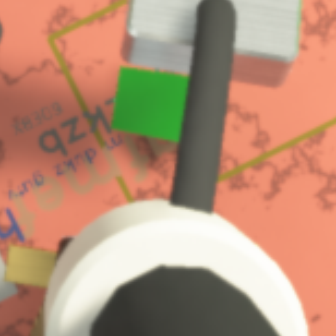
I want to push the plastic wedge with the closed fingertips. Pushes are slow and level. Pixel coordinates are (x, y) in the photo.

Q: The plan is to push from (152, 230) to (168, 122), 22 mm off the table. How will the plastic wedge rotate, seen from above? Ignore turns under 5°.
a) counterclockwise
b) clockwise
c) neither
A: c
